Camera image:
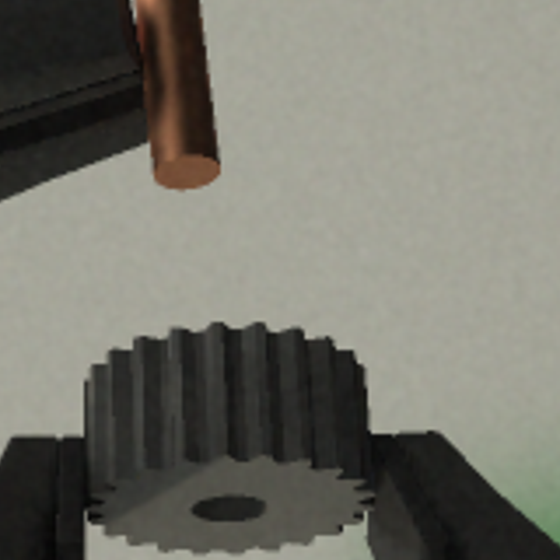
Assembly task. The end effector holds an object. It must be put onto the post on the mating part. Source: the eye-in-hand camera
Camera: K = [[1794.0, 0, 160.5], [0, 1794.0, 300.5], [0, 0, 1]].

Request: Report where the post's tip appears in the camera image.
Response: [187, 173]
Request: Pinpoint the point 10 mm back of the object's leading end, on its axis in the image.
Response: [229, 487]
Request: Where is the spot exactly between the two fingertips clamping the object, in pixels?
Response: [226, 488]
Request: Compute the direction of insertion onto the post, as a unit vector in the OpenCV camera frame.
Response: [-0.09, -0.90, 0.43]
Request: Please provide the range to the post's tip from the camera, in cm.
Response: 17.3 cm
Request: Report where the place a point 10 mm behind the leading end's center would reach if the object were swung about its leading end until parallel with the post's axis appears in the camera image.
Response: [237, 487]
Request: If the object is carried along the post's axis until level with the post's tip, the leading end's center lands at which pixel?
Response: [198, 163]
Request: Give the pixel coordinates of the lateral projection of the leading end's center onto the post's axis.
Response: [212, 391]
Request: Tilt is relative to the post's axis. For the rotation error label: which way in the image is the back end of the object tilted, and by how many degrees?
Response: Left, 4°
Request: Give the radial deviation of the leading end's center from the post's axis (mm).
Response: 2.0 mm
